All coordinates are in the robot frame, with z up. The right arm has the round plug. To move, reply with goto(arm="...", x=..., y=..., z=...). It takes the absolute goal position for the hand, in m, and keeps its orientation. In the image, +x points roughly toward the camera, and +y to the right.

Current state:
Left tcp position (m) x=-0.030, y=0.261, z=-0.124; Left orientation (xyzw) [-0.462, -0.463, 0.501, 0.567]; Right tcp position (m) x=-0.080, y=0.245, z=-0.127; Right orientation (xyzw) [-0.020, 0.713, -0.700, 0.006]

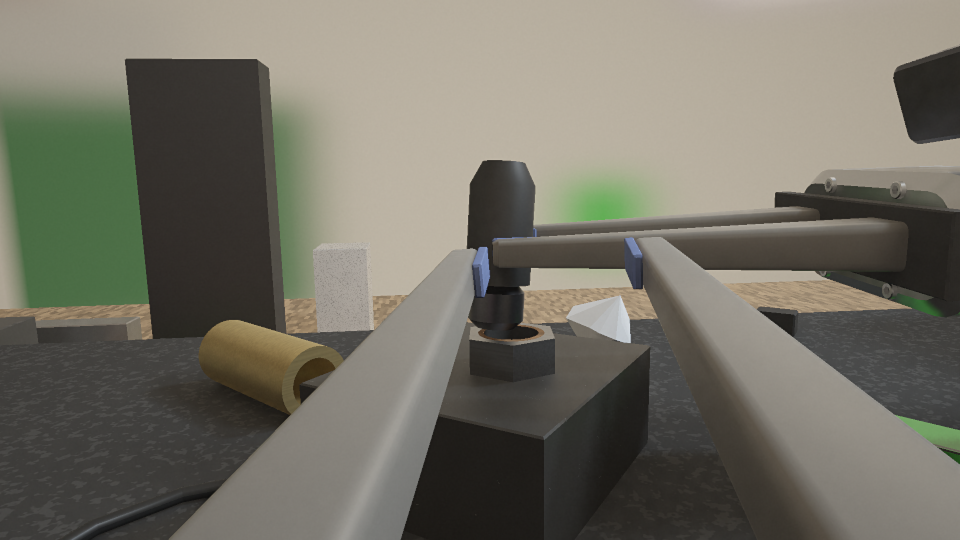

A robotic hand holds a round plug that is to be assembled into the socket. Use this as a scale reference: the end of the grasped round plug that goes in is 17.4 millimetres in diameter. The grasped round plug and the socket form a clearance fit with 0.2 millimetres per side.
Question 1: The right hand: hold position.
goto(arm="right", x=-0.080, y=0.245, z=-0.127)
